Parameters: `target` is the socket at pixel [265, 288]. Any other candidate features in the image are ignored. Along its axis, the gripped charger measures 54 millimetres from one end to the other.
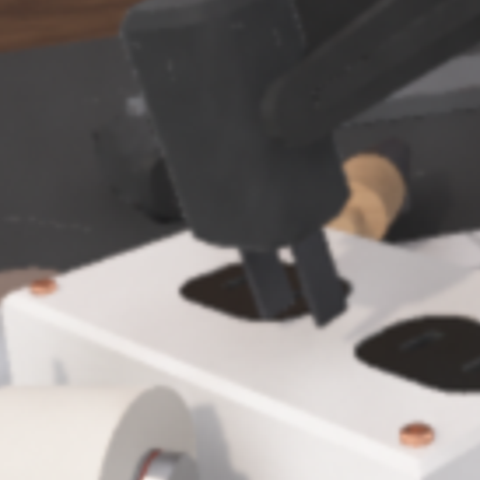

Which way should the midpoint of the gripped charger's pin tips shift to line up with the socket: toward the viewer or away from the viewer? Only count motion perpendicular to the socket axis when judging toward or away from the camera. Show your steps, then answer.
Tip at (305, 315), socket at (265, 288)
Gap along the axis ≈ 3.9 mm
Pushed straight in, it lands at (307, 338)
Its miss has a component of 53.6 px toward the viewer
Scale that way ≈ 2.31 px/mm
Offset = 53.6 / 2.31 = 23.2 mm
Answer: away

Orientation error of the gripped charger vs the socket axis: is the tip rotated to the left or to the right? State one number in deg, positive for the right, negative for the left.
13

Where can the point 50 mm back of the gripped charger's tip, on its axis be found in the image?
(205, 13)

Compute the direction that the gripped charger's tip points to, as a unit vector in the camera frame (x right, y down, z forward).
[0.27, 0.91, 0.32]
